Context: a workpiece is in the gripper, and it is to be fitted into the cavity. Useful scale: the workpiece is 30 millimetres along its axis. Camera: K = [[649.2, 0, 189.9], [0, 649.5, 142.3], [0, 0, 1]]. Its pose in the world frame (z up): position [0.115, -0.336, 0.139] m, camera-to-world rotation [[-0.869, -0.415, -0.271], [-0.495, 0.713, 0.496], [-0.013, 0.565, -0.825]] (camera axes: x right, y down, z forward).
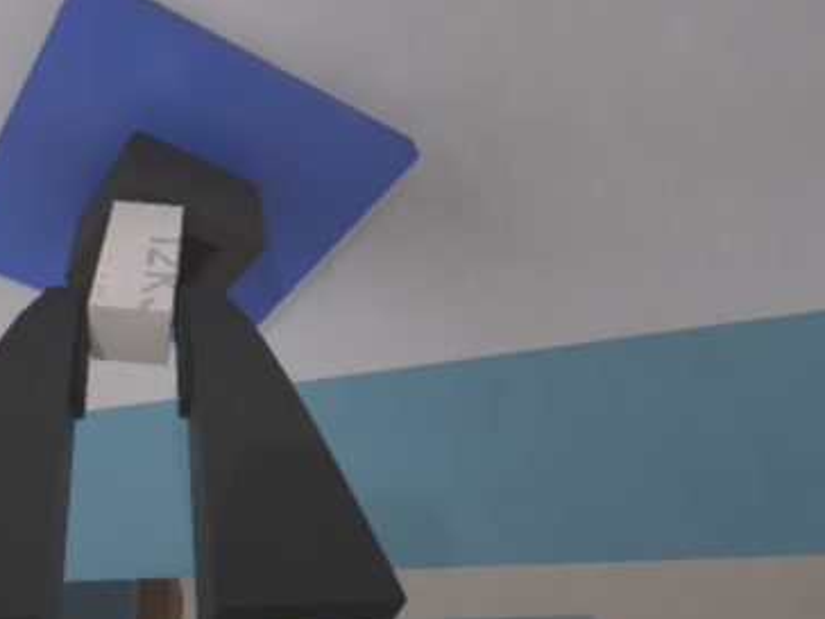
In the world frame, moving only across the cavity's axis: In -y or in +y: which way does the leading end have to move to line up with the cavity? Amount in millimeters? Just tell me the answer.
+y, 10 mm

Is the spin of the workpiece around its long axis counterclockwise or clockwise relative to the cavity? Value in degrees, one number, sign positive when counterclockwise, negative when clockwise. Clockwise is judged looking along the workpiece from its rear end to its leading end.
+26.2

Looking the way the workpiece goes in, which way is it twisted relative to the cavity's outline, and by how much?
Counterclockwise, 26.2°

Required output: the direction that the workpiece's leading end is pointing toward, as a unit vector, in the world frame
[-0.05, 0.00, -1.00]

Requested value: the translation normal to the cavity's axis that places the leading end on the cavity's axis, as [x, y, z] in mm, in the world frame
[-9.1, 10.2, 0.0]

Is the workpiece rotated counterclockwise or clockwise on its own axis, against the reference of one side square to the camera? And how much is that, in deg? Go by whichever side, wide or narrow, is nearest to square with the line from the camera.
counterclockwise, 6.0°

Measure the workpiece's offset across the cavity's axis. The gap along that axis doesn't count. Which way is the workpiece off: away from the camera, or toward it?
toward

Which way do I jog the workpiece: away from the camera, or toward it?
away

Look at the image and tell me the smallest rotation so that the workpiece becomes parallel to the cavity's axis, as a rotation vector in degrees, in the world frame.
[0, -3, 0]

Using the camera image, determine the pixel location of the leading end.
[147, 230]

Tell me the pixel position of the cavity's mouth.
[162, 264]

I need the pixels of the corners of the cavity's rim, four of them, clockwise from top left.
[144, 220], [220, 253], [178, 304], [105, 274]

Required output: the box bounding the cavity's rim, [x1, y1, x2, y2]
[105, 220, 220, 304]

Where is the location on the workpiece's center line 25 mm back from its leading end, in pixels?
[132, 316]

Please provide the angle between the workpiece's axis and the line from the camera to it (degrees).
41.1°

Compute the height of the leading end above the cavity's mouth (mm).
3 mm

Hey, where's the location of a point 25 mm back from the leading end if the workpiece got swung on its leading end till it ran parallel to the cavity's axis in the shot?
[138, 319]

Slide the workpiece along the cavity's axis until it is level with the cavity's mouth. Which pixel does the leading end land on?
[148, 221]
